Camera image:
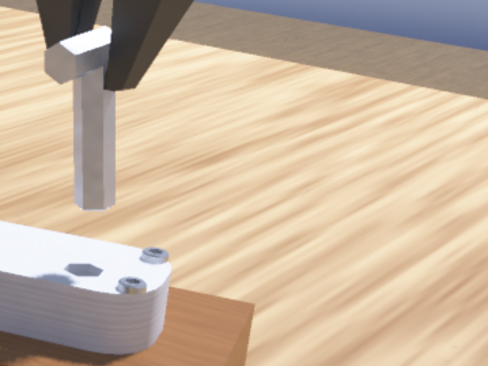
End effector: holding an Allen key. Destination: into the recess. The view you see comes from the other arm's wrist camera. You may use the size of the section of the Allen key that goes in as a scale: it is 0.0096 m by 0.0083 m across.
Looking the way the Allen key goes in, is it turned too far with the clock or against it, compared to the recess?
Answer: With it
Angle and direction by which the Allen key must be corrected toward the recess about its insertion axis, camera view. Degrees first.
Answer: 19° counterclockwise
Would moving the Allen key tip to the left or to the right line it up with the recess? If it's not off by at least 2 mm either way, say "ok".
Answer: ok
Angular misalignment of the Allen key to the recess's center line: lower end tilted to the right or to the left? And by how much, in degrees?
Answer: right, 6°
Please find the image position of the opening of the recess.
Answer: [83, 269]
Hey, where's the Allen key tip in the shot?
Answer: [94, 206]
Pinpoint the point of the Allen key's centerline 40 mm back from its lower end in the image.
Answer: [93, 40]
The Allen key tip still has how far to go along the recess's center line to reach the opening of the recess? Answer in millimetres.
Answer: 17 mm
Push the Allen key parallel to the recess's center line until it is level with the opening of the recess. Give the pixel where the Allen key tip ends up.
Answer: [87, 270]
